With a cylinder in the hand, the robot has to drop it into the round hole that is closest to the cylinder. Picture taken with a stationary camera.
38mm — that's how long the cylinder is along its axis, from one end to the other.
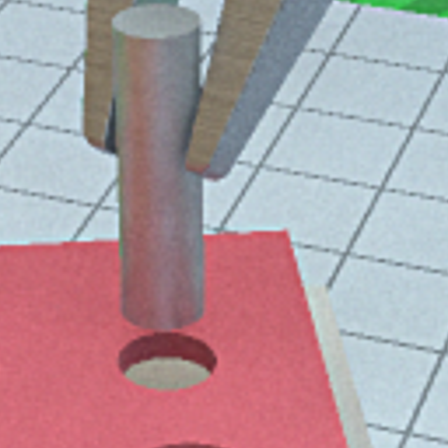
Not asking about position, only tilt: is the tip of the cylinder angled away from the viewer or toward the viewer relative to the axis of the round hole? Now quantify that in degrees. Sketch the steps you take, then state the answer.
If it were straight, the cylinder would be seen about 56° from end-on
It's seen about 61° from end-on
Its tail end leans 61 - 56 = 5° away from the viewer, so its tip points toward the viewer
Answer: 5° toward
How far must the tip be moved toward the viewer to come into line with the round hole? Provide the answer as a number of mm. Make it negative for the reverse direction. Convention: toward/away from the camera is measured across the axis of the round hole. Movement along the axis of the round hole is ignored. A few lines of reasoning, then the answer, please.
Tip at [163, 309], round hole at [167, 360]
Gap along the axis ≈ 3.6 mm
Pushed straight in, it lands at [162, 333]
Its miss has a component of 27.2 px away from the viewer
Scale that way ≈ 4.66 px/mm
Offset = 27.2 / 4.66 = 5.8 mm
Answer: 5.8
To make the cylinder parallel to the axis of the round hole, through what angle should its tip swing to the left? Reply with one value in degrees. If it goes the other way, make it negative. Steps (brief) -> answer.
Tip at [163, 309]
30 mm back along its center line: [158, 87]
If it were straight, that would be at [163, 97]
The difference has a component of 5.7 px to the left
At about 8.54 px/mm, that's 5.7 / 8.54 = 0.7 mm
Its tail end leans asin(0.7 / 30) = 1° that way, so its tip points to the right
Answer: 1
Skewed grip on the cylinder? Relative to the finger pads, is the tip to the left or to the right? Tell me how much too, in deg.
3° right
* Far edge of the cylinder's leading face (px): [163, 289]
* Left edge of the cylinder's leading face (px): [121, 310]
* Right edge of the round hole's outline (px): [216, 361]
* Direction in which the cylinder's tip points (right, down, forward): [0.03, 0.86, 0.51]
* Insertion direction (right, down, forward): [0.01, 0.81, 0.58]
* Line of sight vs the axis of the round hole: 54°
